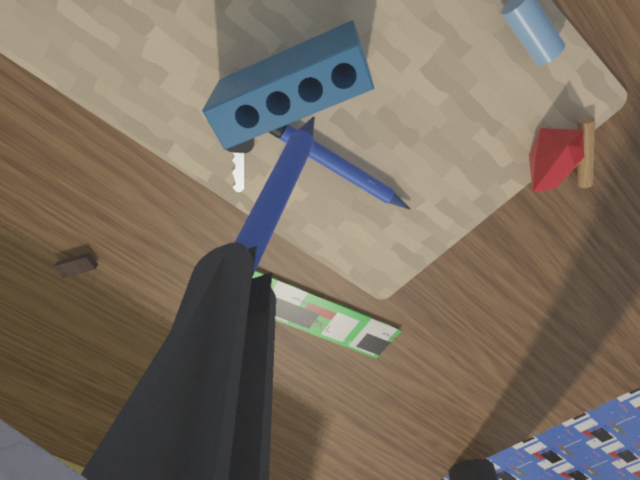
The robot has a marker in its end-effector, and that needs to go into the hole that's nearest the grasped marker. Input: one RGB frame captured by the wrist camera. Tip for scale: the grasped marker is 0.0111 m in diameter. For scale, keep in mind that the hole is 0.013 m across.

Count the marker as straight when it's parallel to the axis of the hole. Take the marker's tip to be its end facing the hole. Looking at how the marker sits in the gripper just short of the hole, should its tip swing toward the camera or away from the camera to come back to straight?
Its tip should swing 13° away from the camera.

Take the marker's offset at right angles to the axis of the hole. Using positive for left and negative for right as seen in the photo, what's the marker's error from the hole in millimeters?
-2.3 mm

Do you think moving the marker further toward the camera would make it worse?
No

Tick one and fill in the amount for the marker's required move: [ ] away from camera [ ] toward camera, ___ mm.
Toward camera, 3.8 mm

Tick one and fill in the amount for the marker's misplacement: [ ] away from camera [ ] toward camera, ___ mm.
Away from camera, 3.8 mm

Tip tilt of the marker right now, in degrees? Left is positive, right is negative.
-14°
